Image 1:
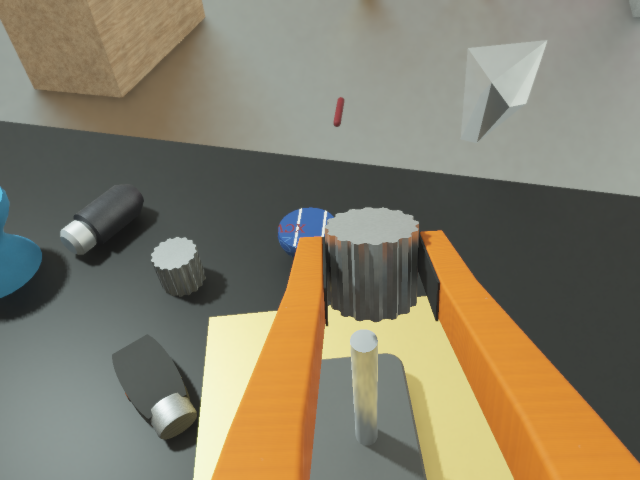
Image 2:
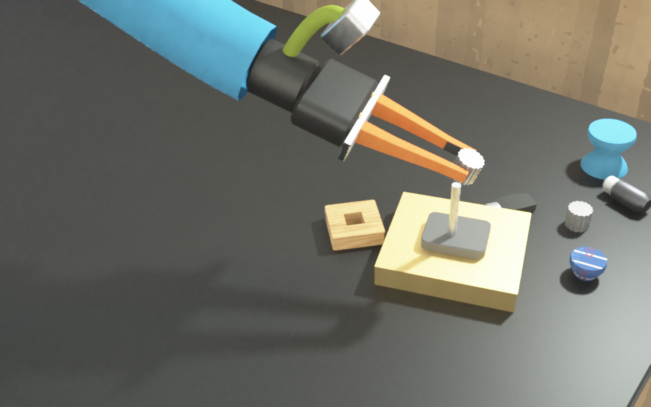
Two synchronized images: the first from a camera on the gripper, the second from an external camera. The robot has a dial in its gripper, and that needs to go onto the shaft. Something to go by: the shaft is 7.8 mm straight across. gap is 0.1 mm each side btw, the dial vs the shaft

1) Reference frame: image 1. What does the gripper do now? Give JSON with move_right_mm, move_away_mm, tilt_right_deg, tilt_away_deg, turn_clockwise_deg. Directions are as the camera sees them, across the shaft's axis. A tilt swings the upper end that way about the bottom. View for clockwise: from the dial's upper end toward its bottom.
{"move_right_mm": -2.6, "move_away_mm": -4.2, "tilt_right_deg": 0, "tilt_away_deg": -20, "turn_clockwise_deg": 0}
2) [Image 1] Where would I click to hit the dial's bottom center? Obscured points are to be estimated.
(372, 297)
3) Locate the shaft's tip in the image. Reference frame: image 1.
(363, 340)
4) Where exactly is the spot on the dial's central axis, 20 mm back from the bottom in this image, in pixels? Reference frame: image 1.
(371, 229)
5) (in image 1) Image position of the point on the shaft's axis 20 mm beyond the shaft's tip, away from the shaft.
(362, 294)
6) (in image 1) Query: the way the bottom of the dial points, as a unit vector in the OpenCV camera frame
[0.05, 0.91, 0.42]
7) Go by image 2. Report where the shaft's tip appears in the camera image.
(456, 185)
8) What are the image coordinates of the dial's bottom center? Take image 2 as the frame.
(461, 175)
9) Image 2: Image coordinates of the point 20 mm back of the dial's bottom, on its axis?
(470, 159)
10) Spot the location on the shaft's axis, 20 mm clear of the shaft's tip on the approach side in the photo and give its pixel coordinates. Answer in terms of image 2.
(458, 166)
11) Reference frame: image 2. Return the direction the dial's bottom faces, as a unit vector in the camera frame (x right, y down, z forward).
[-0.27, 0.66, 0.70]
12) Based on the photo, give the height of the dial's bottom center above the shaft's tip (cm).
1.37 cm
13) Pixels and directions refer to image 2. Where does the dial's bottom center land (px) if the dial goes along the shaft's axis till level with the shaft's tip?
(460, 187)
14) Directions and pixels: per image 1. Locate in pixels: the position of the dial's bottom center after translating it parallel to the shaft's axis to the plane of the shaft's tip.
(372, 328)
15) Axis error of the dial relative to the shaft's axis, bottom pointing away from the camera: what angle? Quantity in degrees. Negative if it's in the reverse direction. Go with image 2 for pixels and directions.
5
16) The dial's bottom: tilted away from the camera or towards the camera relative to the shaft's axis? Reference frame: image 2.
Away
